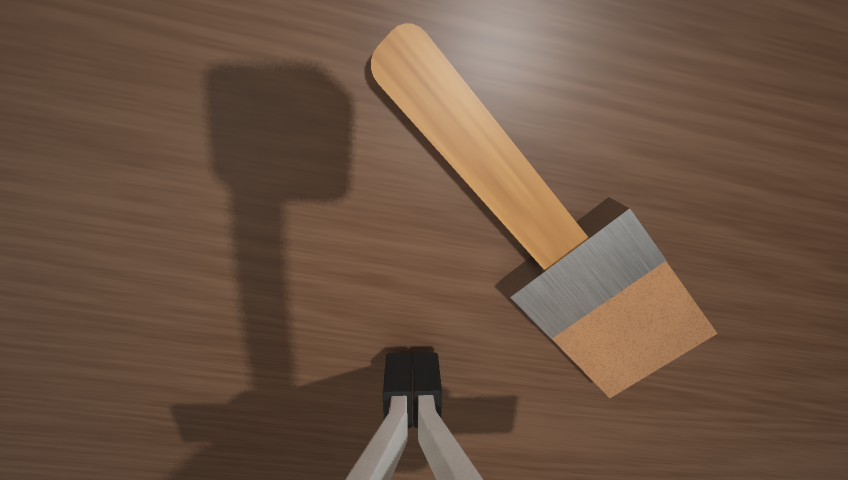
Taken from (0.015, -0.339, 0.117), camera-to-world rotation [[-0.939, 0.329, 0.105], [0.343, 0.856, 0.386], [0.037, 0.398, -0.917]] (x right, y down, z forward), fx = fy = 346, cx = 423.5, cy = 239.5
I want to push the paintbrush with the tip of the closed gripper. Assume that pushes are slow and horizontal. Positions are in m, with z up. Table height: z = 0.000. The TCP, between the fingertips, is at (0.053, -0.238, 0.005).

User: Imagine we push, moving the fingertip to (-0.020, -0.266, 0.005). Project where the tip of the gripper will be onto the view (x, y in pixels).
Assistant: (570, 255)

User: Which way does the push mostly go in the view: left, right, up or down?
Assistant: right

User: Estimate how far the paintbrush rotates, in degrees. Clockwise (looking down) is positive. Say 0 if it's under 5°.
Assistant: 0
